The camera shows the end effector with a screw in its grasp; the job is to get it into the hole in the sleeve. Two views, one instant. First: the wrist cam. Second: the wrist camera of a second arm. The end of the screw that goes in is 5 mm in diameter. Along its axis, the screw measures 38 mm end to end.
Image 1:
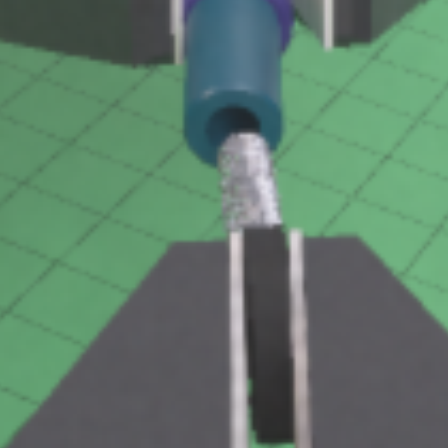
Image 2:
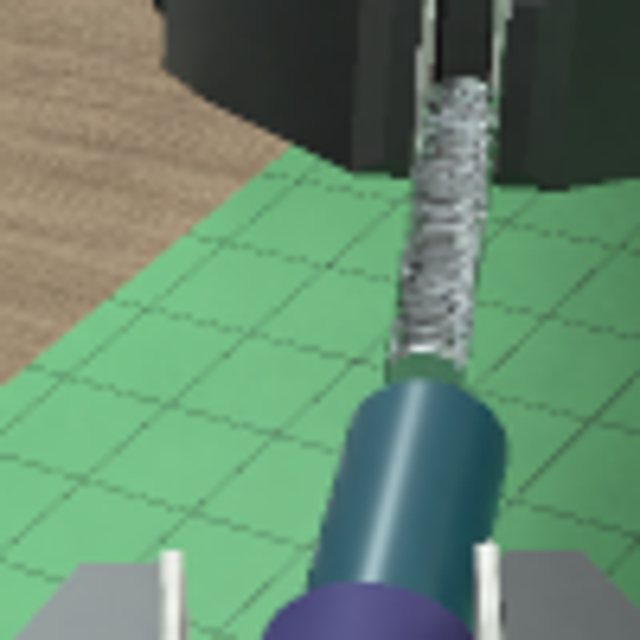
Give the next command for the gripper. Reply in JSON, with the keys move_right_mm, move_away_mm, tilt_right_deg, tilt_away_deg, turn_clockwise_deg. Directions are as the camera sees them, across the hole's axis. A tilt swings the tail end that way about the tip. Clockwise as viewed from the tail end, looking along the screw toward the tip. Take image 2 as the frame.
{"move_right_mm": 1.1, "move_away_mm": 0.3, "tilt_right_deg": 4, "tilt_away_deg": 7, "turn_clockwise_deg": 0}
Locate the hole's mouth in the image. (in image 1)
x=233, y=130
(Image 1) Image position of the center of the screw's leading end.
x=244, y=156
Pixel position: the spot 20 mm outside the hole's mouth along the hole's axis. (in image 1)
x=234, y=253
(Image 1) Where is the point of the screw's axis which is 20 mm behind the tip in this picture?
x=258, y=260
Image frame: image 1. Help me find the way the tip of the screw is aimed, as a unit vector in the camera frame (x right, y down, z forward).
[0.00, -0.46, 0.89]
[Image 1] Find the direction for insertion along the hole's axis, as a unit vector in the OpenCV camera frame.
[0.05, -0.57, 0.82]
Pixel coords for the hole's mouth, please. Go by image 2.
x=428, y=442
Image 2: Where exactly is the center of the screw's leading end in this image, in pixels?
x=424, y=379
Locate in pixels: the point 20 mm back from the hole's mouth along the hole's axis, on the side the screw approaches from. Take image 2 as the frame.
x=472, y=253
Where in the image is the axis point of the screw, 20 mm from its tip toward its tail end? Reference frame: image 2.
x=454, y=166
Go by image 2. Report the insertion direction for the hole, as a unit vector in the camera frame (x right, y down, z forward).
[-0.23, 0.65, -0.73]
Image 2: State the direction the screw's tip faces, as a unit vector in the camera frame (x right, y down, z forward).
[-0.18, 0.74, -0.65]
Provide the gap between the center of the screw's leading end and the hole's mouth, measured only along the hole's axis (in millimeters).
5.5
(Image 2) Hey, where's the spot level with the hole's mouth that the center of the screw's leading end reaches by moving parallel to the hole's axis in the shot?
x=411, y=434
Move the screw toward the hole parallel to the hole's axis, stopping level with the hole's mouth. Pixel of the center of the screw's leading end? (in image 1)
x=243, y=125
